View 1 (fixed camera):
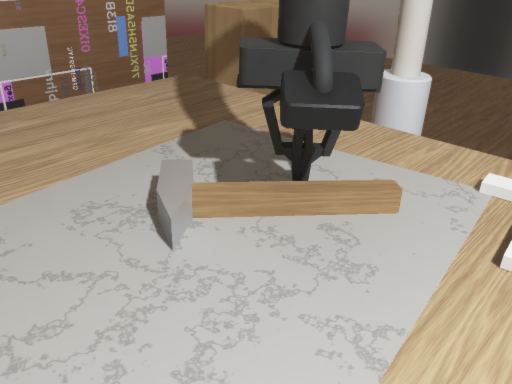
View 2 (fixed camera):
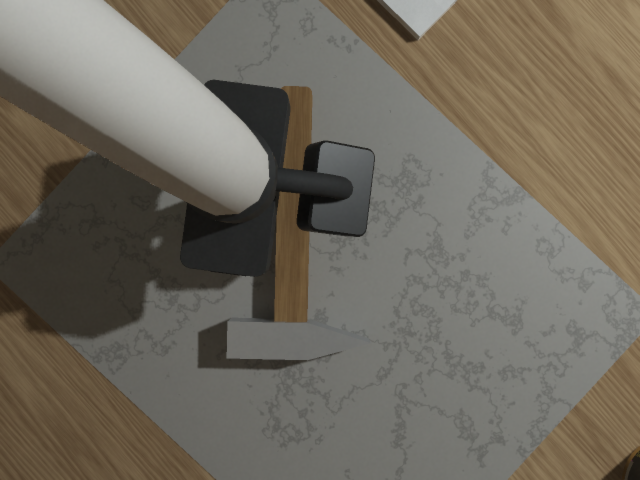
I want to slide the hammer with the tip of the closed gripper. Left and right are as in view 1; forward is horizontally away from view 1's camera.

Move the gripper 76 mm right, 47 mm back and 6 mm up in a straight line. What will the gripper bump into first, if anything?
The hammer
